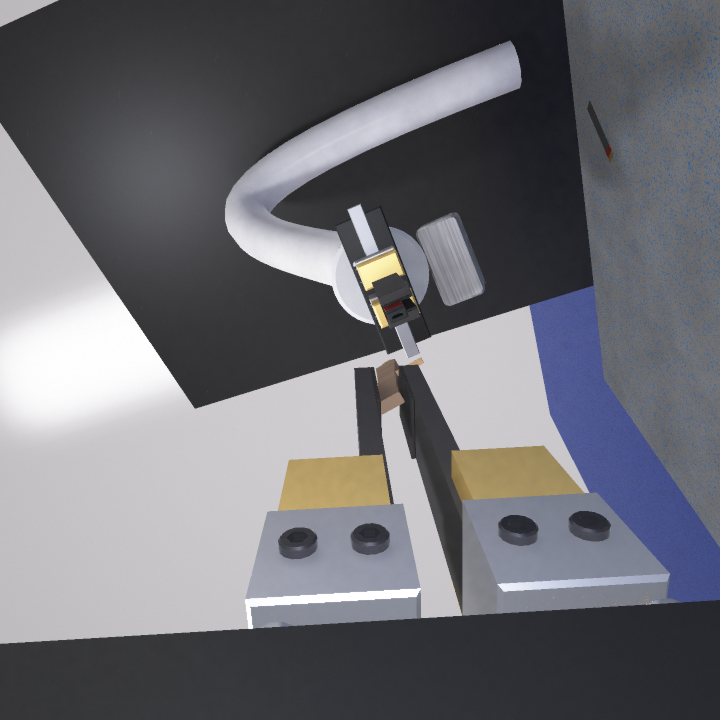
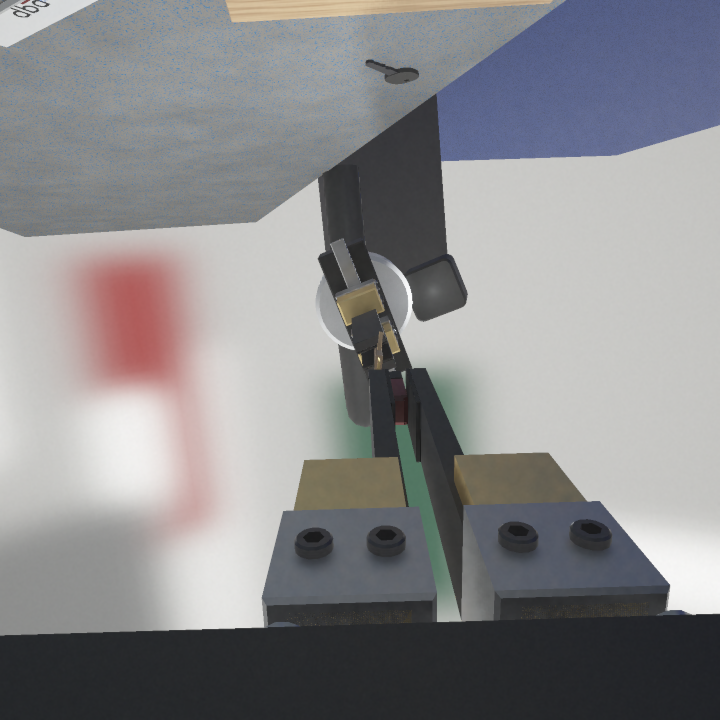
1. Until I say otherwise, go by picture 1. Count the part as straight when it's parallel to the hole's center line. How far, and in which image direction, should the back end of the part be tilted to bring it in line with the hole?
3° to the right
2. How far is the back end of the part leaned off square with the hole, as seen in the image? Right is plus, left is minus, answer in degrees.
-3°
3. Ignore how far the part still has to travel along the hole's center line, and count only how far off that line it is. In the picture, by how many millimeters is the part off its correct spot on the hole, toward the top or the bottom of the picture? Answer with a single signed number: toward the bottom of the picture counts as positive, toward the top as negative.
+6.2 mm
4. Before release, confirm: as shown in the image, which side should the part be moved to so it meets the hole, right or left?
Right
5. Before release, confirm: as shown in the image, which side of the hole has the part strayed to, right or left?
Left
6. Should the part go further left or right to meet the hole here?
right
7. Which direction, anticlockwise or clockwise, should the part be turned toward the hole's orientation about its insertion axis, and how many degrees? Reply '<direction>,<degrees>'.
clockwise,8
